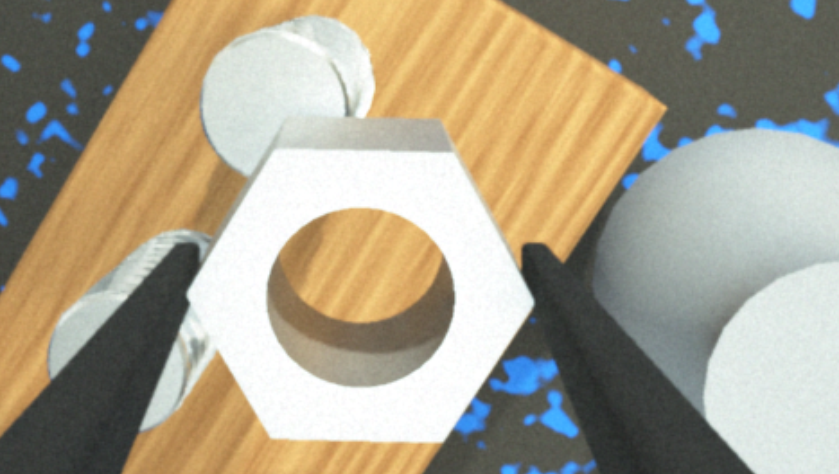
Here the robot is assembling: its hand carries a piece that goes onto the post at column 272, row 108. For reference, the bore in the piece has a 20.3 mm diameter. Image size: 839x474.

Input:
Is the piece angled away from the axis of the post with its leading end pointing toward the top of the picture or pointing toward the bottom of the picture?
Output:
Up

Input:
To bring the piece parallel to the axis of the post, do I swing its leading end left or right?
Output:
Right

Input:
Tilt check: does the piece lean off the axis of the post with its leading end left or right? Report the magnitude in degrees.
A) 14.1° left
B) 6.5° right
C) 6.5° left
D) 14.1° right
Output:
C

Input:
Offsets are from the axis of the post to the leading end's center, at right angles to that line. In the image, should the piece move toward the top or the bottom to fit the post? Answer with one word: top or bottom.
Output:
top

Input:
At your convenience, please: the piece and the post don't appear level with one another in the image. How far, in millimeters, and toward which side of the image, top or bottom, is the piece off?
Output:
Toward the bottom, 16.3 mm
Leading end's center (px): (360, 243)
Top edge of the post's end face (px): (272, 36)
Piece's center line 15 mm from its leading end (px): (360, 291)
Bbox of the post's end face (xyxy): [203, 37, 344, 179]
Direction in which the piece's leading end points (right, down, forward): [0.00, -0.13, 0.99]
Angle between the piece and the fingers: 0.0°
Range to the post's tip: 12.4 cm
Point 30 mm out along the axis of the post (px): (209, 157)
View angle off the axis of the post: 14.6°

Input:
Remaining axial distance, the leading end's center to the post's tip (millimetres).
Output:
Can't tell exactly when looking along the axis: probably 0 to 5 mm. A look from the side would settle it.
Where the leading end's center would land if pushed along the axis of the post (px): (362, 238)
